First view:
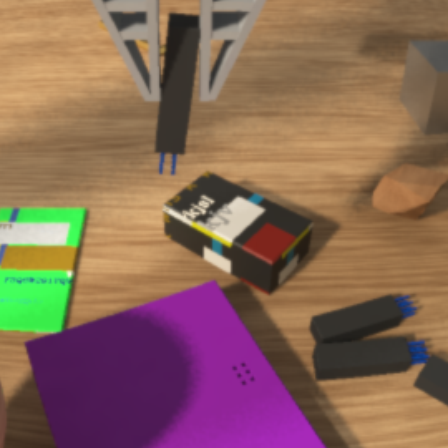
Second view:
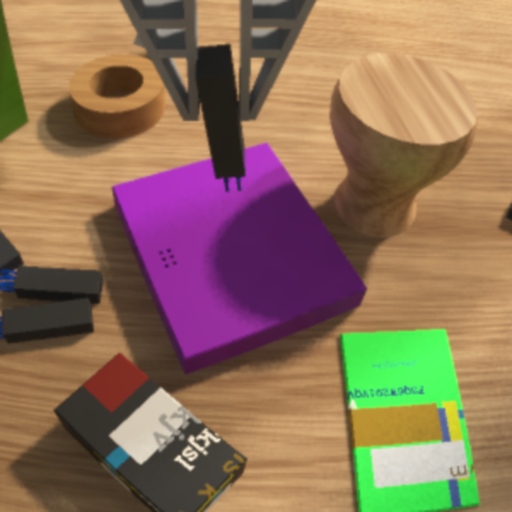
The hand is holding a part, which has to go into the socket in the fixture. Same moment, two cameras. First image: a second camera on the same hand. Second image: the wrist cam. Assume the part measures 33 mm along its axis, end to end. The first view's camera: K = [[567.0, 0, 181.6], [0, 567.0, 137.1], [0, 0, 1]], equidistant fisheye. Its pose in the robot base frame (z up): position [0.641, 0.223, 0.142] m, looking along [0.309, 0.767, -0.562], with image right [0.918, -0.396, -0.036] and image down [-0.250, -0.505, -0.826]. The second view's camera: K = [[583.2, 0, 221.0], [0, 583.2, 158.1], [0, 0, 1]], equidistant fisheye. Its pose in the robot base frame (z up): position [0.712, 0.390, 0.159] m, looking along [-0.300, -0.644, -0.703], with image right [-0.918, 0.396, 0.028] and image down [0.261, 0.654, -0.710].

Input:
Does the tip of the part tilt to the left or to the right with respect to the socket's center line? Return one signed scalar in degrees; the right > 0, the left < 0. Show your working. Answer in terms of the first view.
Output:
Tip at (167, 167)
30 mm back along its center line: (182, 35)
If it were straight, that would be at (159, 38)
The difference has a component of 23.1 px to the right
At about 5.29 px/mm, that's 23.1 / 5.29 = 4.4 mm
Its back end leans asin(4.4 / 30) = 8° that way, so its tip points to the left
Final answer: -8
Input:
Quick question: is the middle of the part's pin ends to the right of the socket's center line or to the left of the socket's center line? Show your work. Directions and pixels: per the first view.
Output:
Tip at (167, 167), socket at (244, 373)
Gap along the axis ≈ 54.1 mm
Pushed straight in, it lands at (177, 321)
Its miss has a component of 66.7 px to the left
Scale that way ≈ 3.74 px/mm
Offset = 66.7 / 3.74 = 17.8 mm
Final answer: left
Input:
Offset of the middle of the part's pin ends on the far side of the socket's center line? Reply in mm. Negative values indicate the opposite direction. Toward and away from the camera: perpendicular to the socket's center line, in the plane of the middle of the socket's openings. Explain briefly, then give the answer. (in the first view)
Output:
The first view: tip at (167, 167), socket at (244, 373)
The second view: tip at (233, 180), socket at (167, 258)
Let g be the gap along the axis, d the offset away from the first view's camera, and s the offset to the right in the first view
s ≈ -17.8 mm
In the first view it looks 41.7 mm out along the axis: 0.53 g + 0.84 d + 0.09 s = 41.7
In the second view it looks 15.3 mm out along the axis: 0.58 g - 0.8 d + 0.12 s = 15.3
Solving: g = 54.1 mm, d = 17.4 mm
Final answer: 17.4
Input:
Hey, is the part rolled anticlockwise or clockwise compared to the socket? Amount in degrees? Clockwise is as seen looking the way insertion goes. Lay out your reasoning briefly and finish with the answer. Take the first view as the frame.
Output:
Across its tip, its midline runs from (159, 166) to (174, 167)
Matched to the socket, that would run from (159, 168) to (174, 166)
So it's rolled about 23° clockwise
Final answer: clockwise, 23°
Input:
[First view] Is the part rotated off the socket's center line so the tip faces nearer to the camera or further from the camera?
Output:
nearer
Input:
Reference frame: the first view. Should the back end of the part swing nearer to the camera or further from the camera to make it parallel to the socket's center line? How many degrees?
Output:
nearer, 4°
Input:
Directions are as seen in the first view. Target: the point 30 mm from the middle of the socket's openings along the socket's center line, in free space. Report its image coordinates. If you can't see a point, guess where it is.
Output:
(250, 301)
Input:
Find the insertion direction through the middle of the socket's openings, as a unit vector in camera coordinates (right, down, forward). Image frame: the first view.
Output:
[0.04, 0.83, 0.56]
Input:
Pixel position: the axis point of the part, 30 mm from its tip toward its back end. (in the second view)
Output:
(215, 73)
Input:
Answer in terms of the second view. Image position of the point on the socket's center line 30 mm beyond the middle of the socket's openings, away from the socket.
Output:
(162, 191)
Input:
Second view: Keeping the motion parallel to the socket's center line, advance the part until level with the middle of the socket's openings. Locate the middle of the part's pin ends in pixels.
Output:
(224, 310)
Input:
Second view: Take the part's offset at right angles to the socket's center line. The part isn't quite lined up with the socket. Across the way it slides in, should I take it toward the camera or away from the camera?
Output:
away
